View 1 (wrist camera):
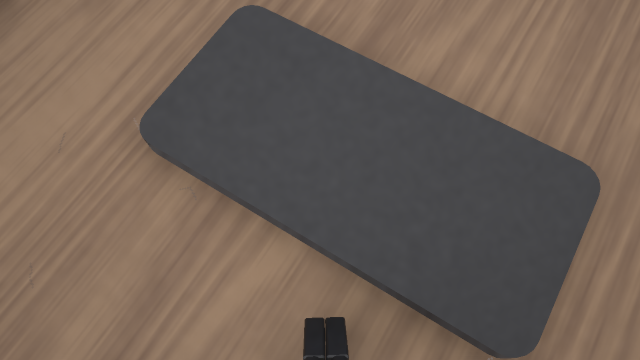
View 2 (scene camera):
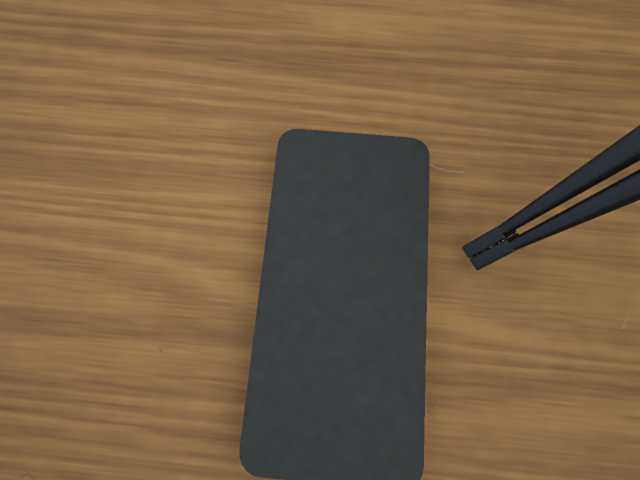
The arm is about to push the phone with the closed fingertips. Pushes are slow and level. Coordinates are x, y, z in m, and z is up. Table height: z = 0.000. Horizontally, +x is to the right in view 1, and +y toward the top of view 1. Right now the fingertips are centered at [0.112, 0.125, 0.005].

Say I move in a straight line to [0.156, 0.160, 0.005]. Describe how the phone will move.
It slides, and turns counterclockwise by about 20° (seen from above).
